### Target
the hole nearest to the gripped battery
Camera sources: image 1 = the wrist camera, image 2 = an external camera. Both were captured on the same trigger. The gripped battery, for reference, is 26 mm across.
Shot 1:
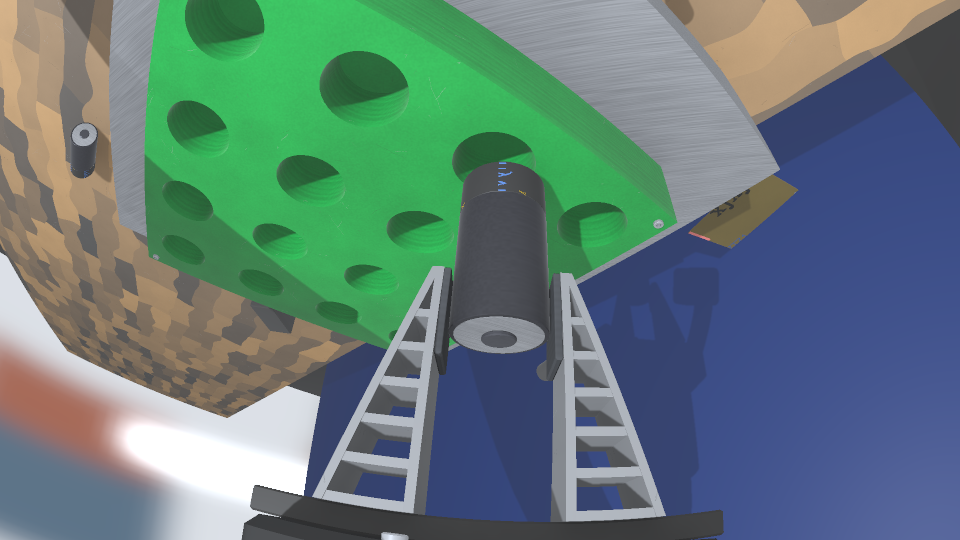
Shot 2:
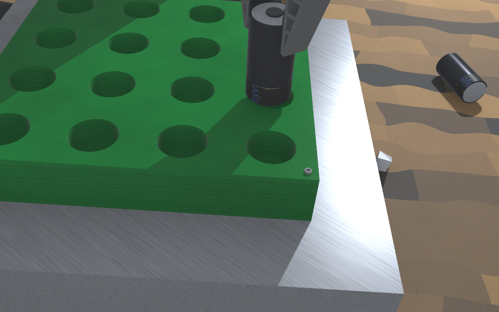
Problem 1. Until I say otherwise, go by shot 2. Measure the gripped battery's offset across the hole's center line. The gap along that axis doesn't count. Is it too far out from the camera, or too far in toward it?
Too far in toward the camera, 6 mm.
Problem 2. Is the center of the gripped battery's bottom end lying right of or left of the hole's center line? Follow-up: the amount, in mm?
Left, 2 mm
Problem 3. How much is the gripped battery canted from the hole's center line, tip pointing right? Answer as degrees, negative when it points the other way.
1
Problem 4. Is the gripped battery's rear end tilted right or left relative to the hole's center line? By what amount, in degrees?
Left, 1°
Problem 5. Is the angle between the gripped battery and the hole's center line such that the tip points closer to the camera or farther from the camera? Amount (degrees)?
Farther, 1°
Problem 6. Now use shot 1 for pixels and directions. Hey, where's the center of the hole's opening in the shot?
[493, 164]
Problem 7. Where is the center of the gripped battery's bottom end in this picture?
[503, 190]
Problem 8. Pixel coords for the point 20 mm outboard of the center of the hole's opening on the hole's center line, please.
[491, 211]
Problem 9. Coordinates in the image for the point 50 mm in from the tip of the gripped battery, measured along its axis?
[499, 337]
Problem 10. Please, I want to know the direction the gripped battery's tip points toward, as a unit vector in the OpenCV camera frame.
[0.05, -0.85, 0.53]
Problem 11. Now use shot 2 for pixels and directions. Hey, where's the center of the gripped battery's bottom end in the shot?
[267, 92]
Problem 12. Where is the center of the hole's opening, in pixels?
[271, 94]
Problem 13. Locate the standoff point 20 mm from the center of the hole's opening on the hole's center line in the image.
[274, 65]
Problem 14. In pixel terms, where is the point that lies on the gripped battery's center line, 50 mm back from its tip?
[274, 13]
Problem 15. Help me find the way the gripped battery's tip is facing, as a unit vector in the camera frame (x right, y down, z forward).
[-0.04, 0.73, 0.68]
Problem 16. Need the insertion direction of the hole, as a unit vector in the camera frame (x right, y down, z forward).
[-0.06, 0.74, 0.67]
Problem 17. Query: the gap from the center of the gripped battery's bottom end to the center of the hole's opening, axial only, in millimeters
6 mm
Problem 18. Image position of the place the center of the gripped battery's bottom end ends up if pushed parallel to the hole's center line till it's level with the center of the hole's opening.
[267, 100]
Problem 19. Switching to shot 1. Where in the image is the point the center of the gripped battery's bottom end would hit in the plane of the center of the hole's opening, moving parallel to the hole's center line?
[504, 177]
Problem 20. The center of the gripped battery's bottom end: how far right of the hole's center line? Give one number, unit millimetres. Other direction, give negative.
3
